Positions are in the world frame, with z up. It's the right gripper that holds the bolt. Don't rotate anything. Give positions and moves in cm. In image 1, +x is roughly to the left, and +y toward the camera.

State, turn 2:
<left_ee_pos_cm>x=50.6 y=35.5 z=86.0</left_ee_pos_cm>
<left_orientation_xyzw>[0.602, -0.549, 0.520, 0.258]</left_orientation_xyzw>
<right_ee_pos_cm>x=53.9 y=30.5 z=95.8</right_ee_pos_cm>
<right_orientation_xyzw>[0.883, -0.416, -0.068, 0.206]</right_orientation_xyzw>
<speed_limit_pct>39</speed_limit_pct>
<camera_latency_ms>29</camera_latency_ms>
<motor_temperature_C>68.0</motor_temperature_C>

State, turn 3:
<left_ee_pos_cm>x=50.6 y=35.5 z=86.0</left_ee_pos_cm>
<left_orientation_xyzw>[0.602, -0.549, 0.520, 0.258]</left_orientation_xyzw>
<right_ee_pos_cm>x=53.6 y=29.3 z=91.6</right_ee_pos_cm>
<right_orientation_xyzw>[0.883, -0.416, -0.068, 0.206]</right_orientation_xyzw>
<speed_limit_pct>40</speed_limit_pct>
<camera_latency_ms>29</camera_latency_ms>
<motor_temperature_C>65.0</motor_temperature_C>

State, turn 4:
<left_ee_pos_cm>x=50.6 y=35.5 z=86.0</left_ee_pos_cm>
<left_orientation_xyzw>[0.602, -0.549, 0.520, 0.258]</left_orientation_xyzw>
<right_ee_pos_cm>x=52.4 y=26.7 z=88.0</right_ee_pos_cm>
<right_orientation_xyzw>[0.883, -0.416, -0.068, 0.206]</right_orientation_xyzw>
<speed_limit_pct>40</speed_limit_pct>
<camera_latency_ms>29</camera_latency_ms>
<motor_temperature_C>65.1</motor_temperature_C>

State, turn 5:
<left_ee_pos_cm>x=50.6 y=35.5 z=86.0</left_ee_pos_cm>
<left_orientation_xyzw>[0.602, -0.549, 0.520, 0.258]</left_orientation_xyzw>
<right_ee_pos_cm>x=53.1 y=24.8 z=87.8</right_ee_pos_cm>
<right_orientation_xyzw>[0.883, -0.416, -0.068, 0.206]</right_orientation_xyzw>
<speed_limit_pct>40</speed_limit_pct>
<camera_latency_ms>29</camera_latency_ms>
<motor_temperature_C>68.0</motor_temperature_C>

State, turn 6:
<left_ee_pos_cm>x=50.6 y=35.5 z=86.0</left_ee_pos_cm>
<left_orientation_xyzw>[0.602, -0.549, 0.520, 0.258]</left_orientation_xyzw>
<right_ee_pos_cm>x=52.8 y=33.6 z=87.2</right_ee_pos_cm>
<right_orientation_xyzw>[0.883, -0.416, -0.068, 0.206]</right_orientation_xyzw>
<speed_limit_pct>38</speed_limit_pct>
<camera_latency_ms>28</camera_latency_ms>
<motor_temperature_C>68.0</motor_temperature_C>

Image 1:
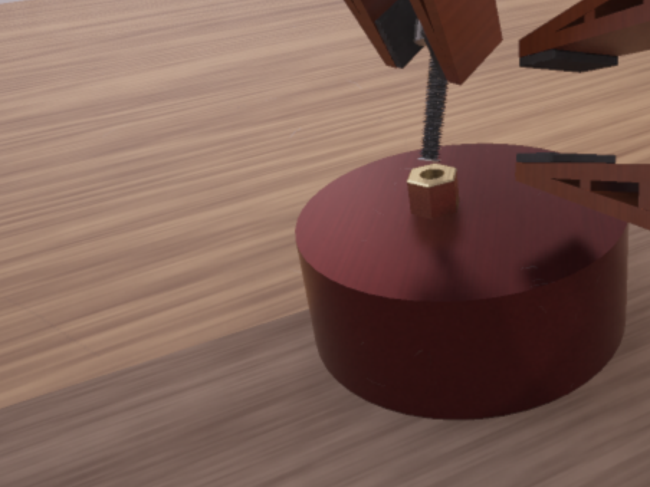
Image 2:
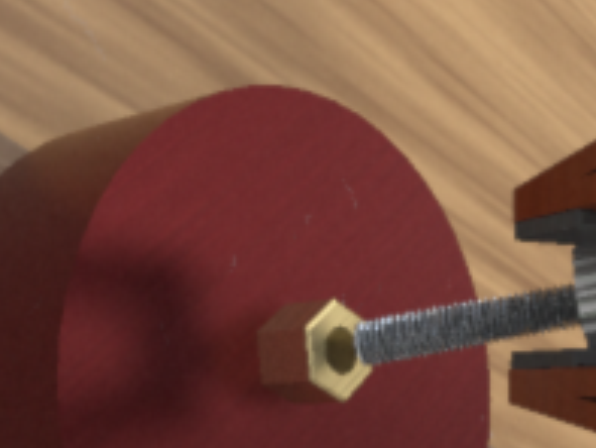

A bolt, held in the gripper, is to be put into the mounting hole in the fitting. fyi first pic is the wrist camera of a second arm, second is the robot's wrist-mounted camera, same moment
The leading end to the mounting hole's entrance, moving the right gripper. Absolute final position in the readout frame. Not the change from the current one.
x=52.8 y=33.6 z=86.9
